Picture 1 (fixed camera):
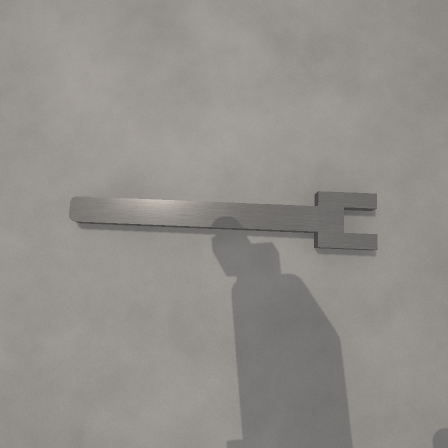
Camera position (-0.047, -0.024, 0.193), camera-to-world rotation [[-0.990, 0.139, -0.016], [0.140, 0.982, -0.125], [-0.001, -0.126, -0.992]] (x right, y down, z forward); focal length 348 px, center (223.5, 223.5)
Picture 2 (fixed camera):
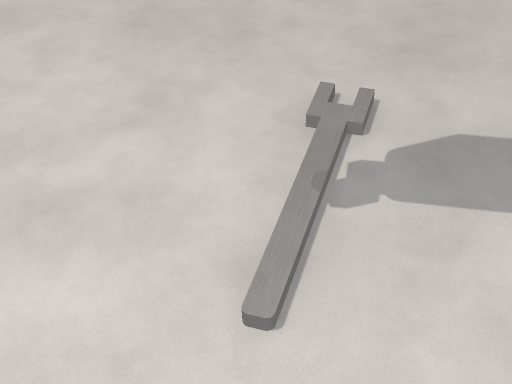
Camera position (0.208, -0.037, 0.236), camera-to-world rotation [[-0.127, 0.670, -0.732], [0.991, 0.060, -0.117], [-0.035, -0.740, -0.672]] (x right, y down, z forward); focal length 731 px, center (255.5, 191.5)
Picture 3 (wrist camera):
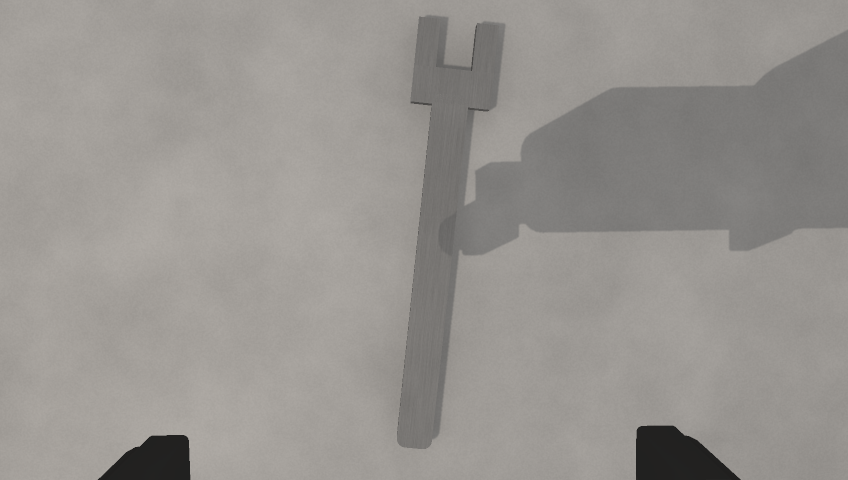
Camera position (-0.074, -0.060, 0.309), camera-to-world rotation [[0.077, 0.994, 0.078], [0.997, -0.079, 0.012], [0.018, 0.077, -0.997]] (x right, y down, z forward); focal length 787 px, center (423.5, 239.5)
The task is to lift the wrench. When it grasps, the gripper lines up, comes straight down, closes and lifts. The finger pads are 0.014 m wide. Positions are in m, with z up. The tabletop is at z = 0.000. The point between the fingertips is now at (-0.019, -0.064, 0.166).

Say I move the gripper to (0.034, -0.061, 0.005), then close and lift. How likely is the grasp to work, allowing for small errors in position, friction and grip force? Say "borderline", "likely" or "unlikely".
borderline

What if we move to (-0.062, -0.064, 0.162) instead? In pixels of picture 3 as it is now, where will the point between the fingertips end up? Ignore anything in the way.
(397, 245)

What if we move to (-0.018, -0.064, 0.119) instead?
(413, 405)

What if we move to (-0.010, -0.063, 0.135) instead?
(420, 460)
